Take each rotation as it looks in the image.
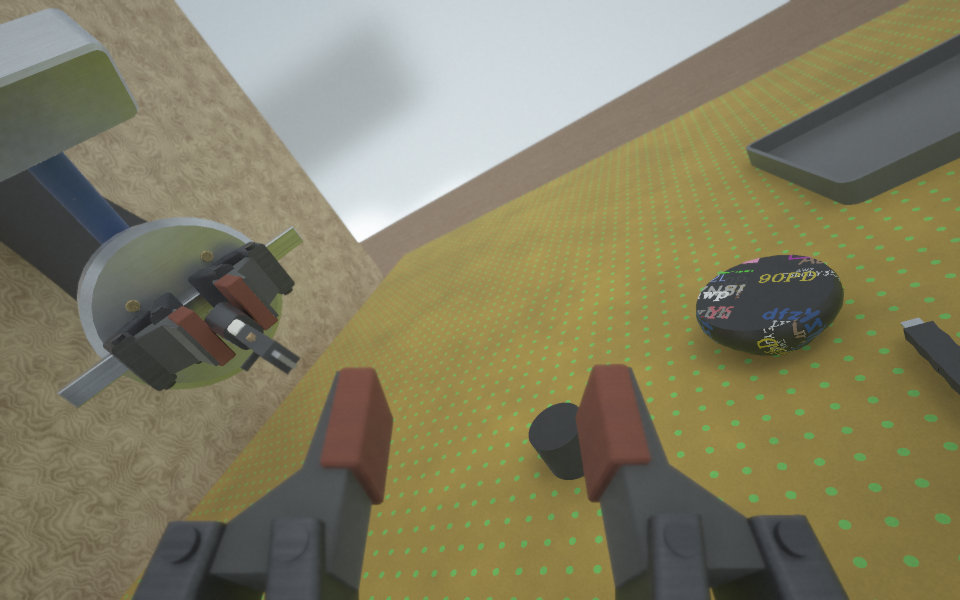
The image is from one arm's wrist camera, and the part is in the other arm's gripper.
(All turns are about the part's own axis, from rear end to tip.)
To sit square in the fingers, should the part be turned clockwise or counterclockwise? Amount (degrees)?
12.1° clockwise
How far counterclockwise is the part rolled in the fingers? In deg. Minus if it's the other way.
12.1
